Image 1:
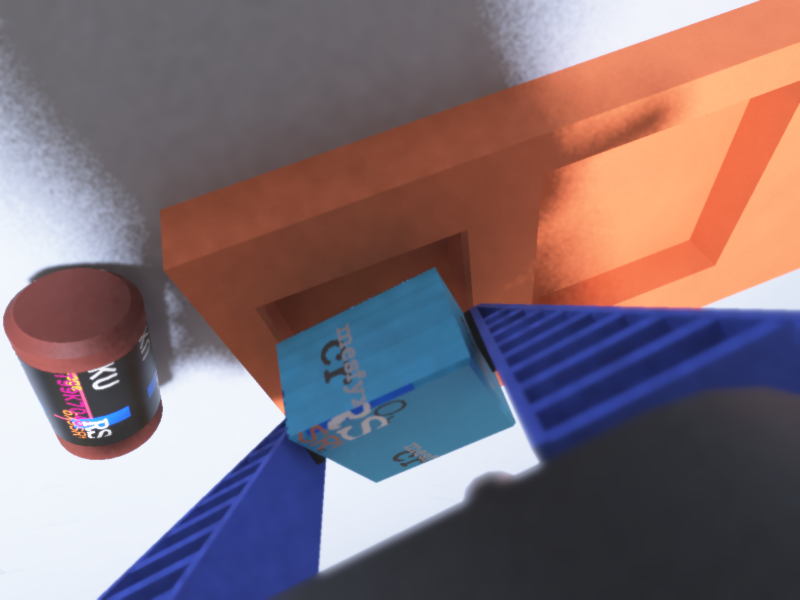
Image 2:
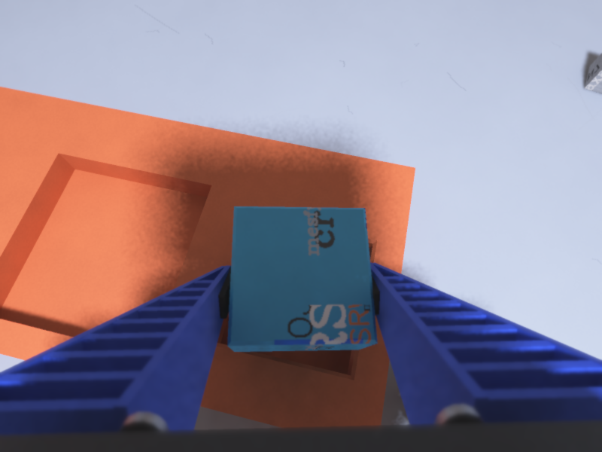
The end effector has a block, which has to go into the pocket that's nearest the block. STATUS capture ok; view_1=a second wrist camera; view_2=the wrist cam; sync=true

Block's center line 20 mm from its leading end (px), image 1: (410, 418)

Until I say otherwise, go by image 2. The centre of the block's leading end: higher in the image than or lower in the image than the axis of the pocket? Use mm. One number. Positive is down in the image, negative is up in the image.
1.3

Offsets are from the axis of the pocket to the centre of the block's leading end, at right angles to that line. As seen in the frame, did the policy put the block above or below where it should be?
Below
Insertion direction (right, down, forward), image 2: [0.00, 0.39, 0.92]
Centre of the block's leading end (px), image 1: (389, 342)
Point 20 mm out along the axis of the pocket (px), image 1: (411, 398)
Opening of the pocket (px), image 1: (383, 329)

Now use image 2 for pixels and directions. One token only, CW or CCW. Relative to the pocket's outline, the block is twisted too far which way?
CCW

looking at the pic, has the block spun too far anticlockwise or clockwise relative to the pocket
anticlockwise
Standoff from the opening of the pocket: 5.0 mm

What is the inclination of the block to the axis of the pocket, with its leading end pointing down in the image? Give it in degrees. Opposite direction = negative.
-1
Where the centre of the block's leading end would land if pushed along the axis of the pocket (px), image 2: (296, 293)
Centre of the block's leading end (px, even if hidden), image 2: (296, 289)

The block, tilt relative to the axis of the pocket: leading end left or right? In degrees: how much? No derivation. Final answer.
Left, 5°
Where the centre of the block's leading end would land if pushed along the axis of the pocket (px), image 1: (382, 326)
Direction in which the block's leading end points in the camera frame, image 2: [-0.08, 0.37, 0.93]
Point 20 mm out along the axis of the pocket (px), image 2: (296, 273)
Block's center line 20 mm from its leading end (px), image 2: (301, 273)
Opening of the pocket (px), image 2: (297, 289)
